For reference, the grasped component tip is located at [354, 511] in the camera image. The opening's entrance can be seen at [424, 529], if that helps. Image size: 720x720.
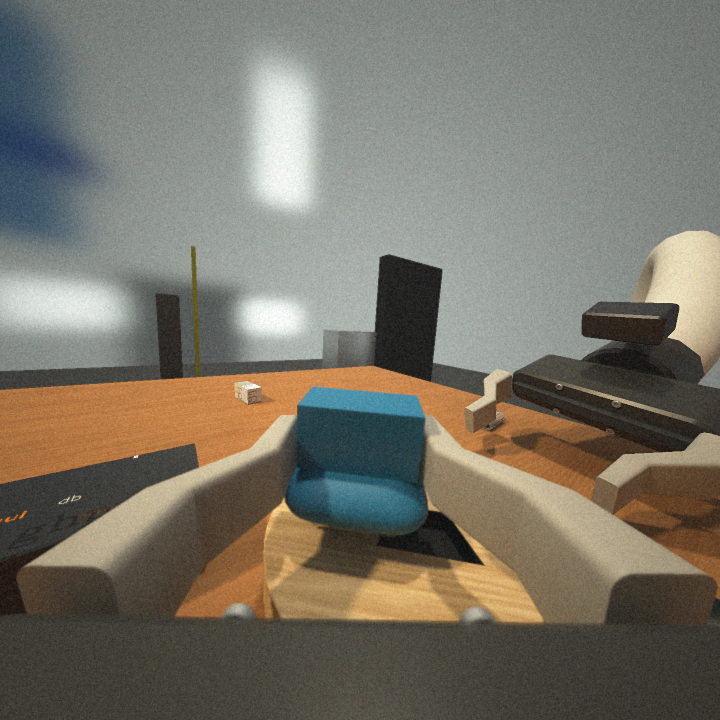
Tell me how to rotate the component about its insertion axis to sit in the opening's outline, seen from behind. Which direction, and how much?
Clockwise, 2 degrees
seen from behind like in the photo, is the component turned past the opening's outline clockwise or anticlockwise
anticlockwise
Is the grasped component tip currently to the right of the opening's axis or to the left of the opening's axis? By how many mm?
left, 31.4 mm
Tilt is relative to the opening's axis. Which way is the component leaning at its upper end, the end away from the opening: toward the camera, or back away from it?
Toward the camera
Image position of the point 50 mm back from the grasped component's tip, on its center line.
[361, 412]
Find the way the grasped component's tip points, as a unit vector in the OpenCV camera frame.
[-0.05, 0.97, 0.23]
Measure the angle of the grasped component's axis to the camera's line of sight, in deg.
45°
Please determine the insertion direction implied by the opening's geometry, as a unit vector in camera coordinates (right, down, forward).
[-0.05, 0.99, 0.14]
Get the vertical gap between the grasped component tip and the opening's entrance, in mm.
2.5 mm
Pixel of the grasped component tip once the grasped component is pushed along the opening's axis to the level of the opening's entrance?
[354, 516]
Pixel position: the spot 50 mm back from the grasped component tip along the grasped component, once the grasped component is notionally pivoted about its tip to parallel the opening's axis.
[361, 408]
